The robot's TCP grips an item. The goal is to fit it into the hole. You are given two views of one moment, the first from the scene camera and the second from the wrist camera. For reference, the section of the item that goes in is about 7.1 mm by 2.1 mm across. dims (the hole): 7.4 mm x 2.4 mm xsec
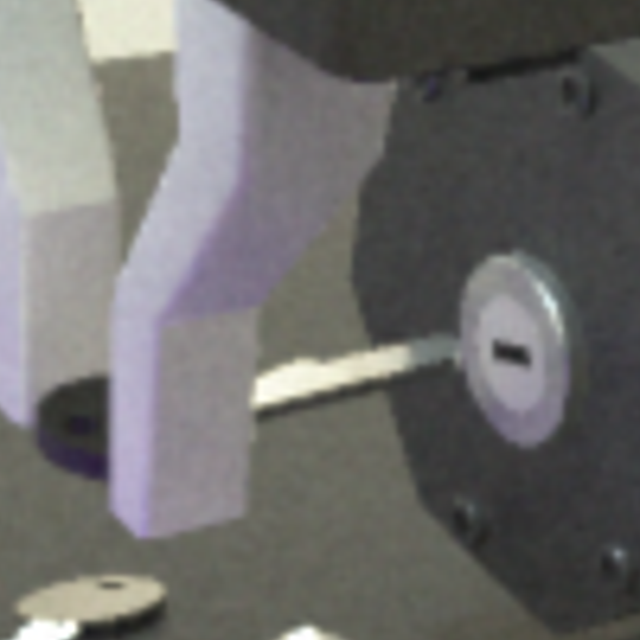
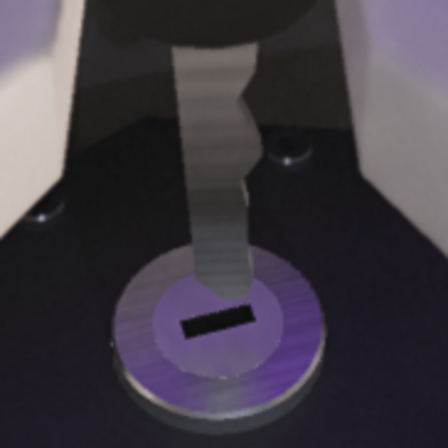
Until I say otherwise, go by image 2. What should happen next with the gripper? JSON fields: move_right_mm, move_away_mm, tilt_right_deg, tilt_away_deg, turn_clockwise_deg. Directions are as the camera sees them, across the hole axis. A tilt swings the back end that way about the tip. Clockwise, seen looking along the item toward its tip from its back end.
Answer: {"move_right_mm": -1.7, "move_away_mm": 1.4, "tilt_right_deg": 2, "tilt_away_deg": 1, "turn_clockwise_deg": -16}
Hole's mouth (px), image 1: [511, 353]
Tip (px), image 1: [455, 347]
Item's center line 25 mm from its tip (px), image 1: [264, 394]
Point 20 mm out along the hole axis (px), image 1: [358, 390]
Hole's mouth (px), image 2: [218, 321]
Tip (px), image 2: [235, 290]
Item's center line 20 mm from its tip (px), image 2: [223, 141]
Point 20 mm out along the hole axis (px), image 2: [215, 178]
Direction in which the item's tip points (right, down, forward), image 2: [0.06, 0.81, 0.58]
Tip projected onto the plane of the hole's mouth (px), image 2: [235, 332]
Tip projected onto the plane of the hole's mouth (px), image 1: [503, 336]
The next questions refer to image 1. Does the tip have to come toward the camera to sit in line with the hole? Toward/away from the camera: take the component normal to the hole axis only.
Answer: Yes
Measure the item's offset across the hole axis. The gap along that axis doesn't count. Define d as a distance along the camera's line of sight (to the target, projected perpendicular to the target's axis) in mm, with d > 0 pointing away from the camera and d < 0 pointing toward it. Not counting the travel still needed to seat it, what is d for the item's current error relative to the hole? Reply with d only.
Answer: 0.8
